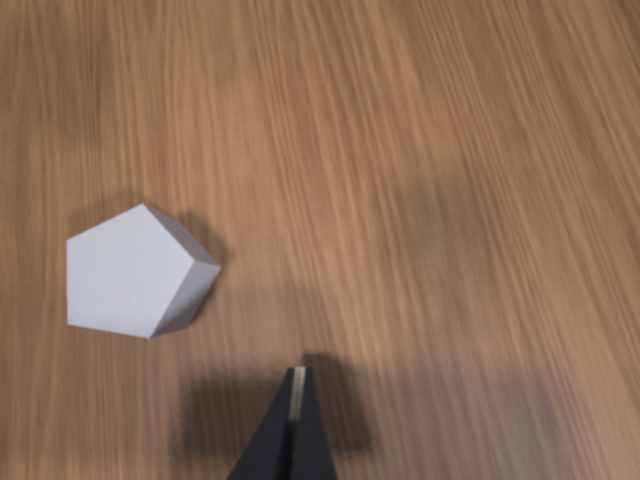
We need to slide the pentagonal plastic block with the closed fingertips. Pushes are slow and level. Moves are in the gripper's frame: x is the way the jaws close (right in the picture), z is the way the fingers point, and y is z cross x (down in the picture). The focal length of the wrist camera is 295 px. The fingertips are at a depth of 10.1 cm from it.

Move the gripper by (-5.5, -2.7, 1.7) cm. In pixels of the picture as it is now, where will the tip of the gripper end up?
(151, 289)

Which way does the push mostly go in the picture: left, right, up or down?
left

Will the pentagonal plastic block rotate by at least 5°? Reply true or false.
true

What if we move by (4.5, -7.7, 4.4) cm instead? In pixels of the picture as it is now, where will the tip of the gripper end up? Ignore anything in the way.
(417, 133)
